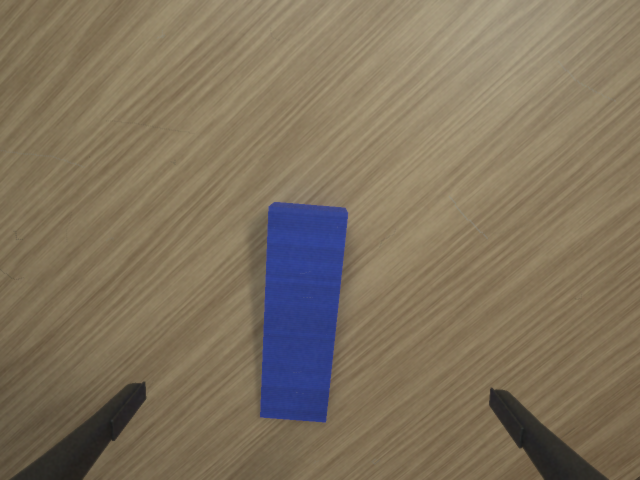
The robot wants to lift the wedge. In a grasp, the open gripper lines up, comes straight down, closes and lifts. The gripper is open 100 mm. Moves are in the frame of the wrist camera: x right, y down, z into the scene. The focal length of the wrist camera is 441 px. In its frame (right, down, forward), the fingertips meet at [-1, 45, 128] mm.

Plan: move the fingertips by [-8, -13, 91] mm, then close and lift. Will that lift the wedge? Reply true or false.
true
